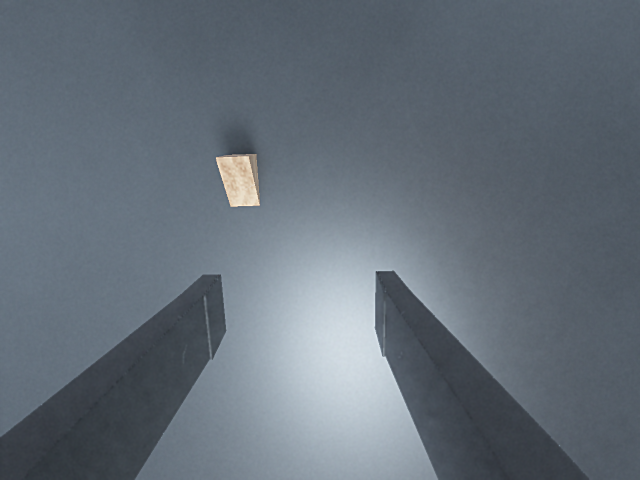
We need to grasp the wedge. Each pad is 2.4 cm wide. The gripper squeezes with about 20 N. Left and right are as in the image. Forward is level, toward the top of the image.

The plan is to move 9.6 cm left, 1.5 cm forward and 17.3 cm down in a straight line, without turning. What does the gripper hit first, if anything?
The wedge
